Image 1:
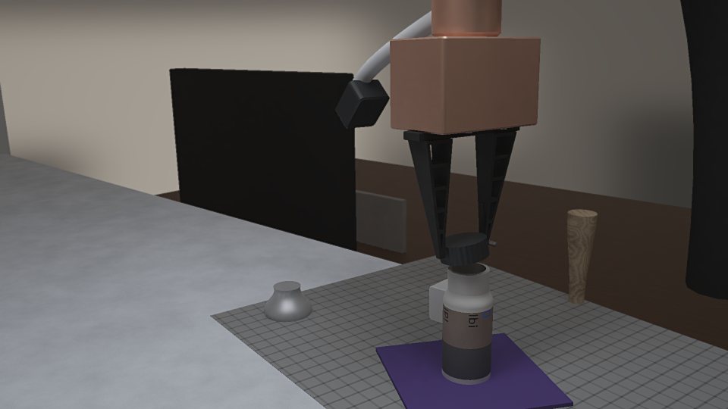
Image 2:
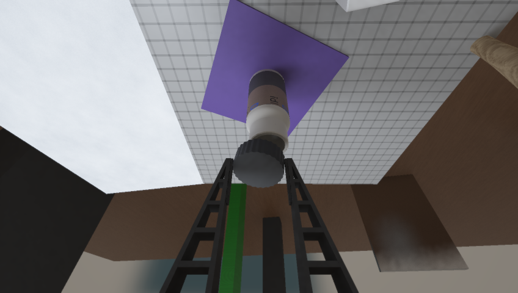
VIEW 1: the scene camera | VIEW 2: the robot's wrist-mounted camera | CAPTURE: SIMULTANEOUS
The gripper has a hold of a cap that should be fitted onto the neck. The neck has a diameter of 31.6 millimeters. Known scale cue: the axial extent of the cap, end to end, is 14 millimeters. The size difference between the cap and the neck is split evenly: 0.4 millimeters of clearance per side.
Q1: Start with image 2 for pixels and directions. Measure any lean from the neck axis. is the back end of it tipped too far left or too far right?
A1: left

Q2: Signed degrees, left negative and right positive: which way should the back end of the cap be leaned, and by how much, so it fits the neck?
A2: +7°

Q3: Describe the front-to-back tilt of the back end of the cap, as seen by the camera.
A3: Leaning toward the camera

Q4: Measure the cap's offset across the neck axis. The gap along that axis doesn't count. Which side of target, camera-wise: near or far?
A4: Far.

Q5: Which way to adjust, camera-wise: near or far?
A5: Near.

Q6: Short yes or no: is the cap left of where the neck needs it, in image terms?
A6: Yes
